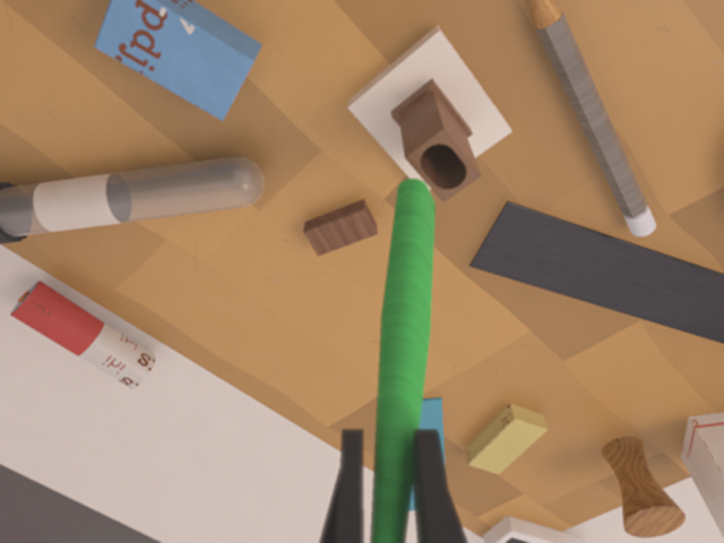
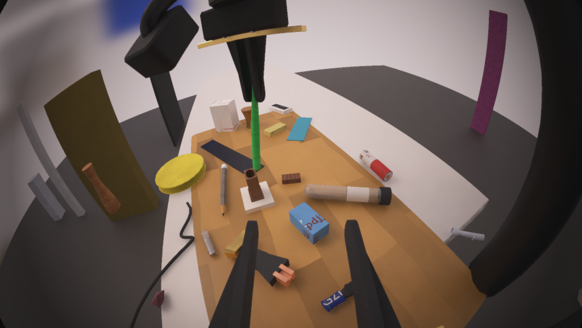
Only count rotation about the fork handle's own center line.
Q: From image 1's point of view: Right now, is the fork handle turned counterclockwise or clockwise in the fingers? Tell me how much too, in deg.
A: 26° counterclockwise
